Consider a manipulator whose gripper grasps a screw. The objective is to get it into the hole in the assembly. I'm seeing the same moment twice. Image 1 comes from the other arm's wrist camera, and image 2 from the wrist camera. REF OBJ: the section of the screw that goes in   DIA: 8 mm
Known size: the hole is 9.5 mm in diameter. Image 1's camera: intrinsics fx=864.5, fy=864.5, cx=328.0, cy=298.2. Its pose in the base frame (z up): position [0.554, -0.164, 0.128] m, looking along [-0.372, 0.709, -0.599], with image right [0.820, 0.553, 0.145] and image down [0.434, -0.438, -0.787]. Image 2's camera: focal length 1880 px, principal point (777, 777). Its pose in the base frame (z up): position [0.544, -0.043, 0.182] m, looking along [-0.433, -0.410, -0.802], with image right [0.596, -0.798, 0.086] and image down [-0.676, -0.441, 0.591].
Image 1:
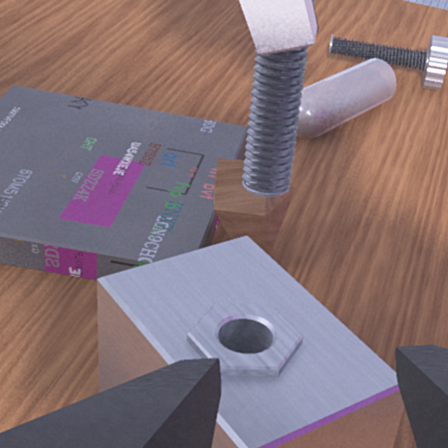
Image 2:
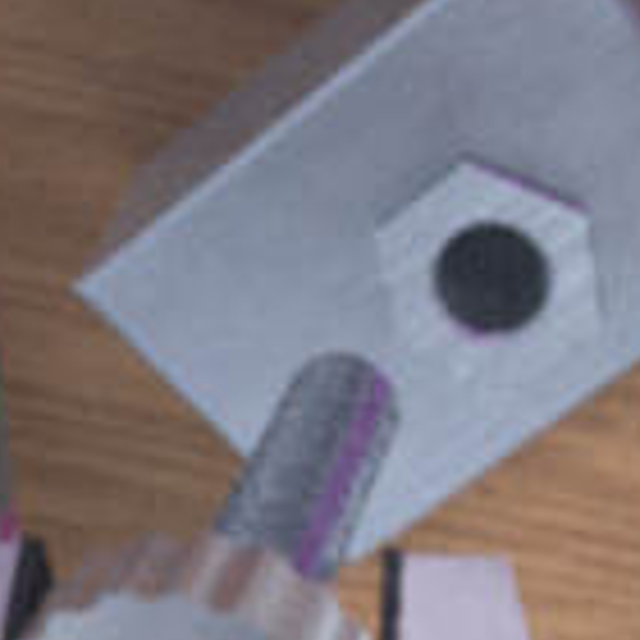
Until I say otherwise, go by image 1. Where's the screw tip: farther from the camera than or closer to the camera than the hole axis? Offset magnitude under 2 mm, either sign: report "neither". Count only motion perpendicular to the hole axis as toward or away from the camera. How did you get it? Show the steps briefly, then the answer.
Image 1: tip at (265, 187), hole at (246, 333)
Image 2: tip at (345, 401), hole at (491, 282)
Let g be the gap along the axis, d the offset away from image 1's camera, and s the offset to the right in image 1
s ≈ 0.4 mm
In image 1 it looks 24.1 mm out along the axis: 0.77 g + 0.64 d = 24.1
In image 2 it looks -9.4 mm across the axis (right is positive): -0.99 d - 0.13 s = -9.4
Solving: g = 23.5 mm, d = 9.4 mm
Final answer: farther

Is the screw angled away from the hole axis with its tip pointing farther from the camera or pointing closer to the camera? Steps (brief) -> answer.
Tip at (265, 187)
20 mm back along its center line: (280, 67)
If it were straight, that would be at (279, 71)
The difference has a component of 5.3 px farther from the camera
At about 2.64 px/mm, that's 5.3 / 2.64 = 2.0 mm
Its rear end leans asin(2.0 / 20) = 6° that way, so its tip points closer to the camera
Final answer: closer

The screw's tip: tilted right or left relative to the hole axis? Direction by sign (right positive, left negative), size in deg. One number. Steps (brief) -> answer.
Tip at (265, 187)
20 mm back along its center line: (280, 67)
If it were straight, that would be at (279, 71)
The difference has a component of 0.3 px right
At about 6.67 px/mm, that's 0.3 / 6.67 = 0.0 mm
Its rear end leans asin(0.0 / 20) = 0° that way
Final answer: 0
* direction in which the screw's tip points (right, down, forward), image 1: [-0.15, 0.84, 0.52]
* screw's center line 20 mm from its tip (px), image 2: (281, 537)
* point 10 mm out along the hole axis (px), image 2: (486, 332)
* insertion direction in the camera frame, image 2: [-0.09, -0.59, 0.80]
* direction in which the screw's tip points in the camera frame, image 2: [0.01, -0.59, 0.81]
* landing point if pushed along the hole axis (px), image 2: (373, 276)
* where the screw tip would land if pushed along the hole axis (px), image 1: (252, 300)
